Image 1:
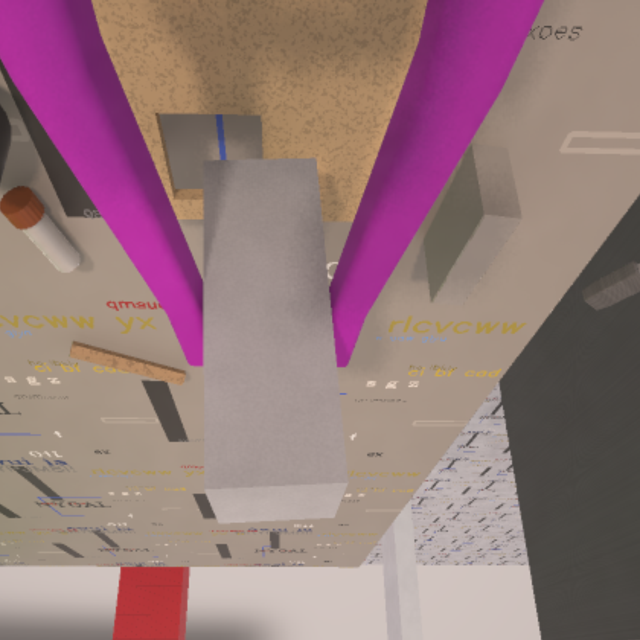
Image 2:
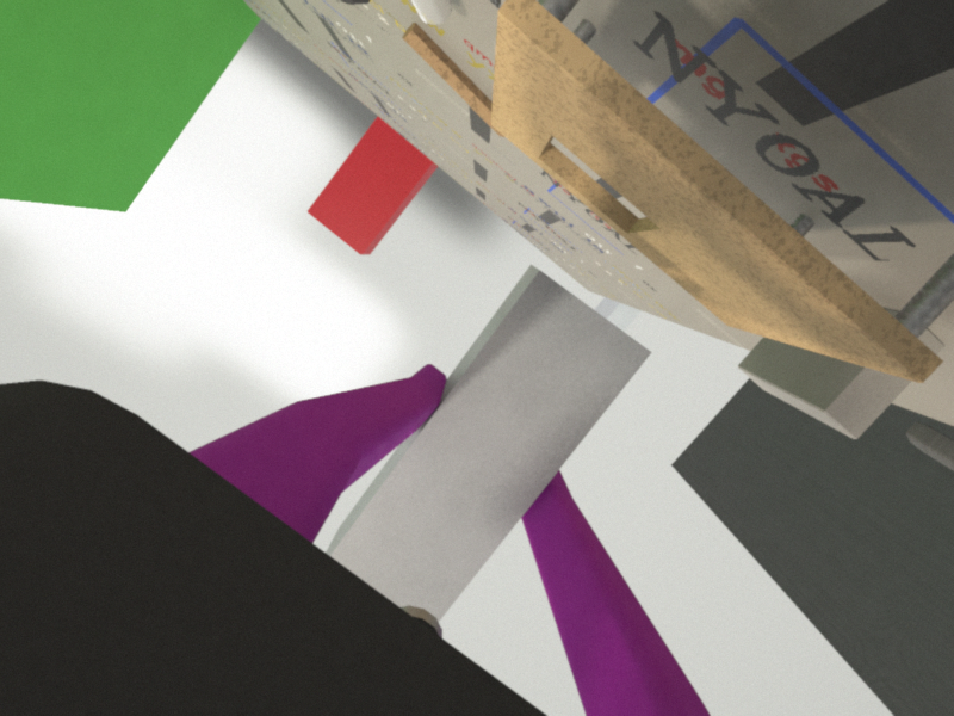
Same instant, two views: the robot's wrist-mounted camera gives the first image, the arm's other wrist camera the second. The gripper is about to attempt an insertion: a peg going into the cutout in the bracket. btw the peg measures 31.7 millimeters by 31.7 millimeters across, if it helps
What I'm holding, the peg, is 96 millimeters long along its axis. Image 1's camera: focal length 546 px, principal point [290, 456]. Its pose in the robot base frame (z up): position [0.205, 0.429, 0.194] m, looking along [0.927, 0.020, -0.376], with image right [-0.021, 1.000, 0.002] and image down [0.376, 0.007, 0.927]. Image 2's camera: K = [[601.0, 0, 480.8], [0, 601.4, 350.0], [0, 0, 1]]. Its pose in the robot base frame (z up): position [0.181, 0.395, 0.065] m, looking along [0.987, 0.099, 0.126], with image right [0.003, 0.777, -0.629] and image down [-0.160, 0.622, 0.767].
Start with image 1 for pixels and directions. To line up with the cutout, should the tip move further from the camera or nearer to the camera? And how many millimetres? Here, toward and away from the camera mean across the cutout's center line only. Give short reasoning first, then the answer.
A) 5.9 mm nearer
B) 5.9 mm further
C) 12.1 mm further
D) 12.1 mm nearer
Image 1: tip at [261, 203], cutout at [214, 160]
Image 2: tip at [585, 304], cutout at [593, 190]
Let g be the gap along the axis, d the offset away from image 1's camera, and s the offset to the right in image 1
s ≈ 15.6 mm
In image 1 it looks 9.5 mm out along the axis: 0.64 g + 0.77 d - 0.05 s = 9.5
In image 2 it looks 22.1 mm out along the axis: 0.98 g + 0.18 d + 0.03 s = 22.1
Solving: g = 23.2 mm, d = -5.9 mm
Answer: B
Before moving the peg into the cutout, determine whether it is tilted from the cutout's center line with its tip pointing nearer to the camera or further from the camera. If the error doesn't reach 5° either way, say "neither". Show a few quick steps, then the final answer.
If it were straight, the peg would be seen about 43° from end-on
It's seen about 45° from end-on
Its back end leans 45 - 43 = 2° further from the camera, so its tip points nearer to the camera
Answer: neither
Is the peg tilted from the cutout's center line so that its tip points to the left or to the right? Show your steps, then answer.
Tip at [261, 203]
50 mm back along its center line: [268, 343]
If it were straight, that would be at [258, 341]
The difference has a component of 10.8 px to the right
At about 3.64 px/mm, that's 10.8 / 3.64 = 3.0 mm
Its back end leans asin(3.0 / 50) = 3° that way, so its tip points to the left
Answer: left
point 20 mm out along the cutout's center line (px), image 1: [210, 206]
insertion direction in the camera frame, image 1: [0.00, -0.93, 0.38]
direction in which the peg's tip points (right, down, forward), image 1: [-0.06, -0.94, 0.35]
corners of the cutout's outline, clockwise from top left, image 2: [551, 135], [660, 228], [626, 233], [538, 157]
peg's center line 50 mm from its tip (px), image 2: [469, 457]
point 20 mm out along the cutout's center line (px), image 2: [542, 253]
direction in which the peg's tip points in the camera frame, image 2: [0.58, -0.80, -0.16]
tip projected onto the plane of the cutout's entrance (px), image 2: [646, 231]
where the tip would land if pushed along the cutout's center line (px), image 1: [262, 149]
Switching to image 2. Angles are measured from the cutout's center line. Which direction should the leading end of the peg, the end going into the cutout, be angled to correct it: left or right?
right
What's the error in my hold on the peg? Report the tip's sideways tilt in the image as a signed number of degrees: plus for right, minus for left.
-3°
